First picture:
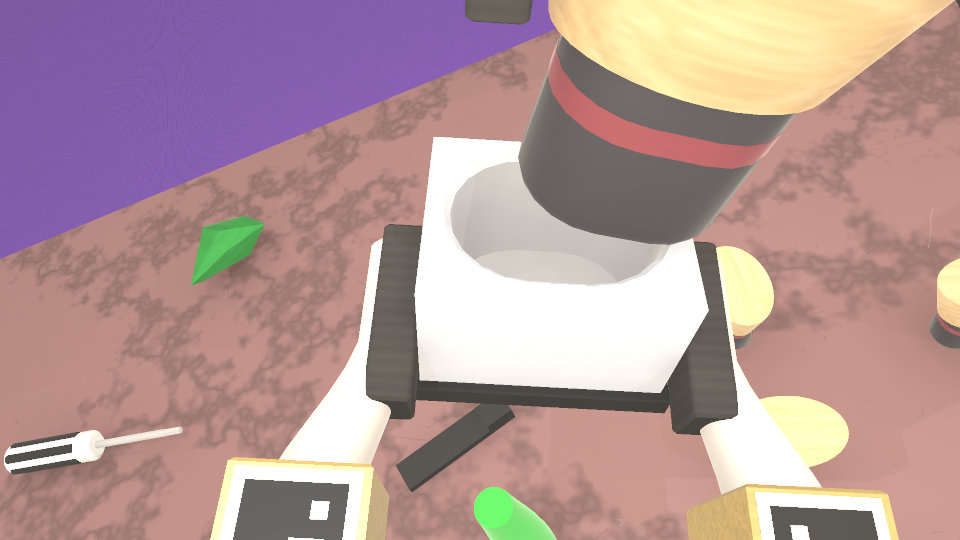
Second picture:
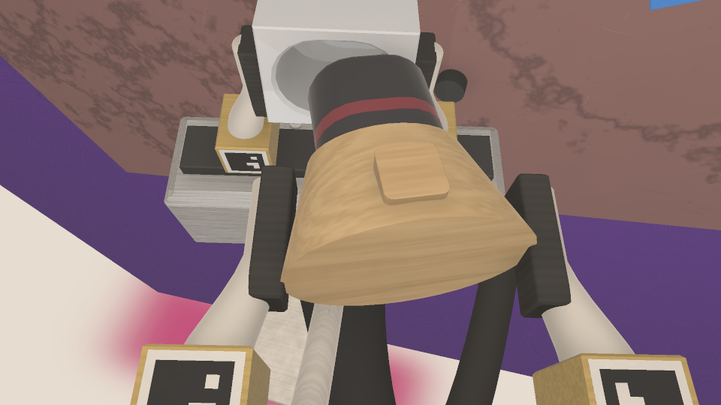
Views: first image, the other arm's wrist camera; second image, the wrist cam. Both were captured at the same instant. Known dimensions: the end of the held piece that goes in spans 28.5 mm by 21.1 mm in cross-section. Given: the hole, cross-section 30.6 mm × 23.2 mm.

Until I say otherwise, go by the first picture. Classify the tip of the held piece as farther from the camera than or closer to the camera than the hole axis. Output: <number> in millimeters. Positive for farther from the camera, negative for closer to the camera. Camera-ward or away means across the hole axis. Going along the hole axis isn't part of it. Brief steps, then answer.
The first picture: leading end at (614, 184), hole at (558, 213)
The second picture: leading end at (366, 89), hole at (336, 83)
Let g be the gap along the axis, d the offset away from the first picture's camera, and s the offset to the right in the first picture
s ≈ 6.6 mm
In the first picture it looks 5.4 mm out along the axis: 0.69 g + 0.72 d - 0.04 s = 5.4
In the second picture it looks 1.0 mm out along the axis: 0.66 g - 0.74 d + 0.15 s = 1.0
Solving: g = 4.3 mm, d = 3.8 mm
So: 3.8
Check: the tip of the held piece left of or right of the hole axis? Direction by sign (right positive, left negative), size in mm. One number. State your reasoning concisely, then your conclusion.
Leading end at (614, 184), hole at (558, 213)
Gap along the axis ≈ 4.3 mm
Pushed straight in, it lands at (608, 205)
Its miss has a component of 46.7 px right
Scale that way ≈ 7.06 px/mm
Offset = 46.7 / 7.06 = 6.6 mm
So: 6.6
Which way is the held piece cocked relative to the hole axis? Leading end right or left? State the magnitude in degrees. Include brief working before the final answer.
Leading end at (614, 184)
20 mm back along its center line: (682, 61)
If it were straight, that would be at (652, 57)
The difference has a component of 30.7 px right
At about 8.94 px/mm, that's 30.7 / 8.94 = 3.4 mm
Its tail end leans asin(3.4 / 20) = 10° that way, so its leading end points left
So: Left, 10°
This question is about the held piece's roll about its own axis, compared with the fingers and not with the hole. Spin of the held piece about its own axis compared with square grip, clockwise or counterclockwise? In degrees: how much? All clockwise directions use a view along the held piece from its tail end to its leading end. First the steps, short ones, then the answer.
Across its leading end, its midline runs from (521, 166) to (703, 201)
Square in the fingers, that would run from (521, 166) to (703, 201)
So it's rolled about 0°
So: 0°
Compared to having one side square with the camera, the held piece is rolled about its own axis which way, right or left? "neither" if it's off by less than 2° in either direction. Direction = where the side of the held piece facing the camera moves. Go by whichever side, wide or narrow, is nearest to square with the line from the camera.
Right
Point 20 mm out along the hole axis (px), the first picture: (582, 96)
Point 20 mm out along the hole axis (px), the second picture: (333, 143)
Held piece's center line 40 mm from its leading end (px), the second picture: (401, 229)
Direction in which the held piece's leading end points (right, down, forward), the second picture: [-0.17, -0.82, 0.55]
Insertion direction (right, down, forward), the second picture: [0.01, -0.83, 0.56]
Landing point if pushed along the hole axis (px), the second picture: (366, 77)
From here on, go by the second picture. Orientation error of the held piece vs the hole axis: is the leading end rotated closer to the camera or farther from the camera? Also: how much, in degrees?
0°
